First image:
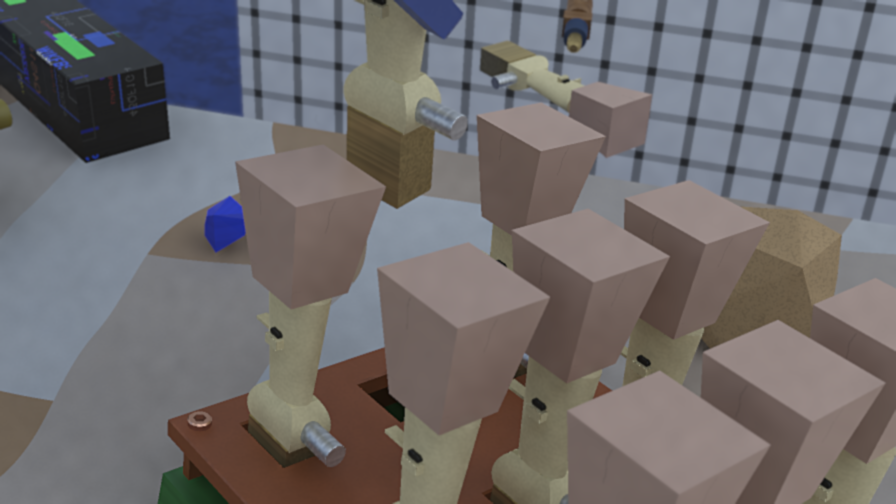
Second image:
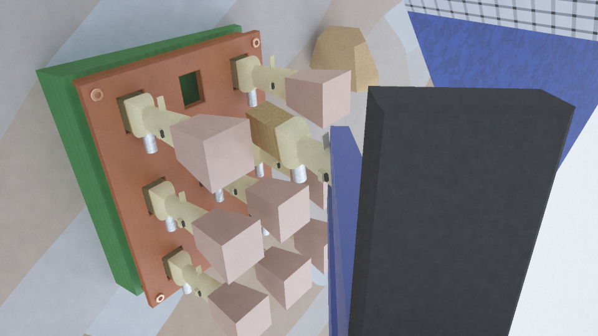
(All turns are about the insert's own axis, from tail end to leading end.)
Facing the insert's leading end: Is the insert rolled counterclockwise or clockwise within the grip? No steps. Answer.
Clockwise
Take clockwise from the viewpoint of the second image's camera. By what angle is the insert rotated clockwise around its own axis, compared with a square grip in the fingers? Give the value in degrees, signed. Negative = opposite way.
-16
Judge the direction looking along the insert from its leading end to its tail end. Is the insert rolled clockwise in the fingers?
Yes
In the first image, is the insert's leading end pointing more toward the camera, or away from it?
Away
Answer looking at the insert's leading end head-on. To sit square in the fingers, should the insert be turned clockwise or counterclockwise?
Counterclockwise
